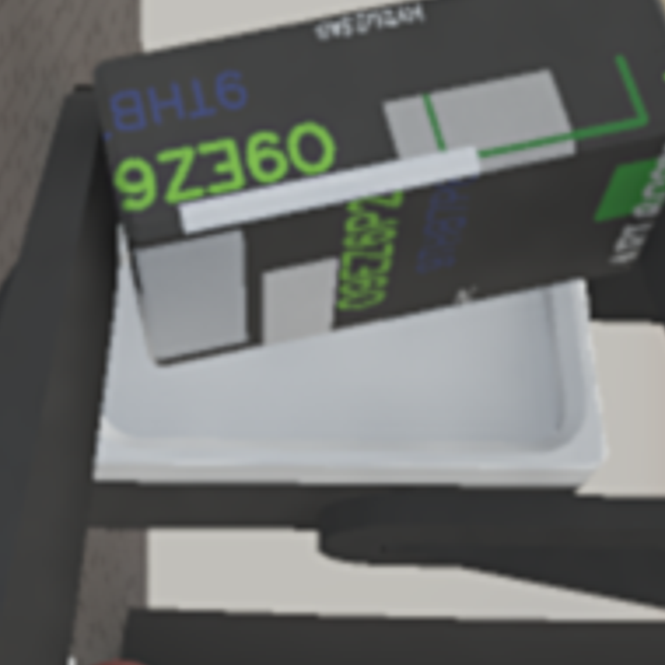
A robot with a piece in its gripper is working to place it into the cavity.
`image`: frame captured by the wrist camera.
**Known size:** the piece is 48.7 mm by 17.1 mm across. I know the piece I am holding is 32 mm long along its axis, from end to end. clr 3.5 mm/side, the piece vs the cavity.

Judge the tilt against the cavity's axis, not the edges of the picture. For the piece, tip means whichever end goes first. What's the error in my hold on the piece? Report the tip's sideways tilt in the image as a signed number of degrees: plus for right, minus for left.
4°

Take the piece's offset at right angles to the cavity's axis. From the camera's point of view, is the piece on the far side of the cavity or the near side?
The near side

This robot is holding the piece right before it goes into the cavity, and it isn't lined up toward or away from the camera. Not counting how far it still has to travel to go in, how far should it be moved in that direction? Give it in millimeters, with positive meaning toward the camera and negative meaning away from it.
-3.1 mm

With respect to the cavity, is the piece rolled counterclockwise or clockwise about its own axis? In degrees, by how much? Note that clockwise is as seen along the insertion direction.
12° counterclockwise

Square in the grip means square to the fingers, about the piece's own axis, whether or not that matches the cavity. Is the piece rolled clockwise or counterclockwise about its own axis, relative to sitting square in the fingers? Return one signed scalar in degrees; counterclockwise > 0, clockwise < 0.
12

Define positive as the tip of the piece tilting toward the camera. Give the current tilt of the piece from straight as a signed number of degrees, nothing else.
-3

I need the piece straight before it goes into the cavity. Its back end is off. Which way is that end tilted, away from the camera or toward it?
Toward the camera.

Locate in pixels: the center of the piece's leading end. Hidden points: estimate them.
(373, 243)

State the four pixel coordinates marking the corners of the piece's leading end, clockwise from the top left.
(131, 222), (573, 133), (621, 265), (159, 362)

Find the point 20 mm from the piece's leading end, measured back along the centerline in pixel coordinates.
(386, 154)

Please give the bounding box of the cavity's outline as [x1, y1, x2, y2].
[97, 240, 575, 437]

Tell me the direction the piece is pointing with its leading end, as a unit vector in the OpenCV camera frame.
[0.03, 0.49, 0.87]

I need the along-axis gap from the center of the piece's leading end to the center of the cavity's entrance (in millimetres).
33.3

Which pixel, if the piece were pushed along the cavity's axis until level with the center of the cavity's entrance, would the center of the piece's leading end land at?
(333, 361)
